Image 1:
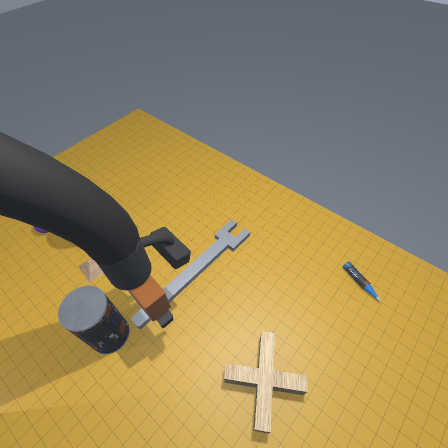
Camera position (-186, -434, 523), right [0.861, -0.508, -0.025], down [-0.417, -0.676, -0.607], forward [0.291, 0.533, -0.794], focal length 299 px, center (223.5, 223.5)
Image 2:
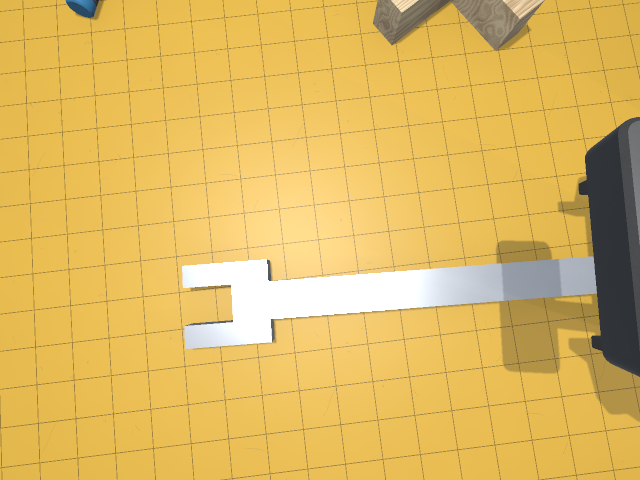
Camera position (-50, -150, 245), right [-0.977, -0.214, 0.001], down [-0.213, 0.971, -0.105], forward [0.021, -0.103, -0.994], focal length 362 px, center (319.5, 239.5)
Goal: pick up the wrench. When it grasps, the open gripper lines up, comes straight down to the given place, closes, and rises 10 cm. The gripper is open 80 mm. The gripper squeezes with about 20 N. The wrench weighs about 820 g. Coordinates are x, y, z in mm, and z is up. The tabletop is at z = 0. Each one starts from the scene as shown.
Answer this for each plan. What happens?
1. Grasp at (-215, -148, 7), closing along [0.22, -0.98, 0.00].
A finger hits the wrench on the way in.
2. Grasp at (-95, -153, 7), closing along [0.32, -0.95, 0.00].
It's held firmly, and lifts cleanly.
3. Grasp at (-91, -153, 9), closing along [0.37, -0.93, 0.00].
It's held firmly, and lifts cleanly.
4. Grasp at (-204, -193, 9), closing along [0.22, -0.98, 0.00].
It swings in the fingers, since they grip too far from its center of mass.
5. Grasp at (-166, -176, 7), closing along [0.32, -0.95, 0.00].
It swings in the fingers, since they grip too far from its center of mass.
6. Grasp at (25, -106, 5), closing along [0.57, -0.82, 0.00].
It swings in the fingers, since they grip too far from its center of mass.
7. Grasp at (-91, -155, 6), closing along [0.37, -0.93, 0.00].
It's held firmly, and lifts cleanly.
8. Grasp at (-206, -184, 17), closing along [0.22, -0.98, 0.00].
The fingers miss it, and close on air.
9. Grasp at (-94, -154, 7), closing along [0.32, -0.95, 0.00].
It's held firmly, and lifts cleanly.
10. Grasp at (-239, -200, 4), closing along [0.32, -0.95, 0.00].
The body of the gripper hits the can on the way in.
